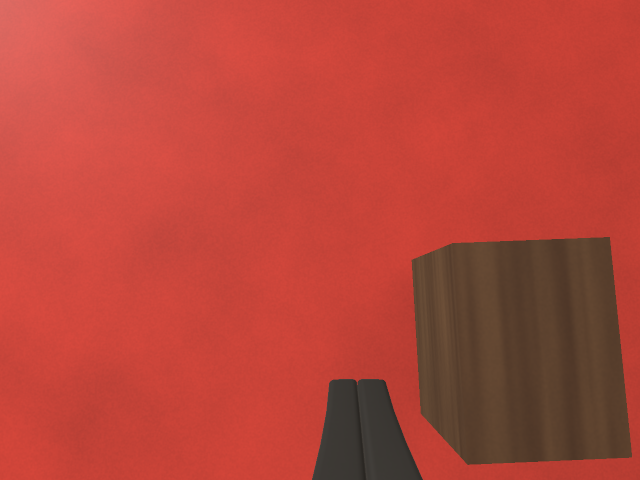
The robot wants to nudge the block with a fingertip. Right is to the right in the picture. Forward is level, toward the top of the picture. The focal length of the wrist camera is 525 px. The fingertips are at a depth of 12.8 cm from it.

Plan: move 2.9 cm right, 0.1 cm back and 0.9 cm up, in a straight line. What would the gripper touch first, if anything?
The block
